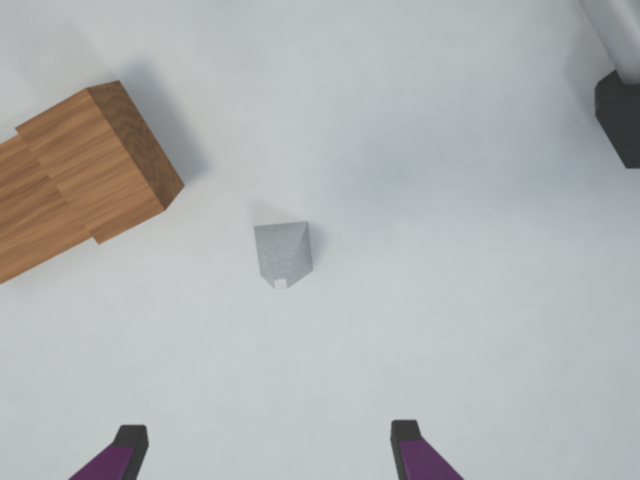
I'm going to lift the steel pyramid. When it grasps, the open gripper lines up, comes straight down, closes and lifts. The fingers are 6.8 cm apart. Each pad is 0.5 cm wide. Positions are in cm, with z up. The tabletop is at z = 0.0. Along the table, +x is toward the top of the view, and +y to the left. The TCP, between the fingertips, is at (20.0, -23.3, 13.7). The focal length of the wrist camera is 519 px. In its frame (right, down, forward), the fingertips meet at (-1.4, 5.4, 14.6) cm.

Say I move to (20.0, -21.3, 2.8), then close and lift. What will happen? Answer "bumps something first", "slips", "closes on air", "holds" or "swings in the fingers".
holds

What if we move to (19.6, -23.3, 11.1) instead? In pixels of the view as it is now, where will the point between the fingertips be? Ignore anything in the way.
(274, 386)

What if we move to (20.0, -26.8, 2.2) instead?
(356, 264)

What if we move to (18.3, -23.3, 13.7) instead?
(272, 479)
